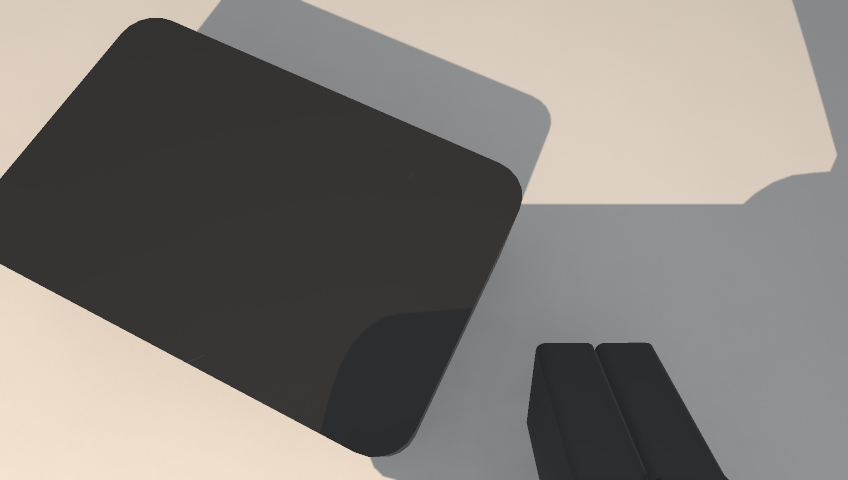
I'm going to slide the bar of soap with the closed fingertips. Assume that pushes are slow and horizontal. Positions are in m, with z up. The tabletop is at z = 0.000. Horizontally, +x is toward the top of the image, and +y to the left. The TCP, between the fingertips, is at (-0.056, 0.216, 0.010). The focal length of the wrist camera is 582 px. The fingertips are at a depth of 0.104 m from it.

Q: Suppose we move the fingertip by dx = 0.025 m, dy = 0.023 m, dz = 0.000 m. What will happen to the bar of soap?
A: It slides, and turns counterclockwise by about 10° (seen from above).
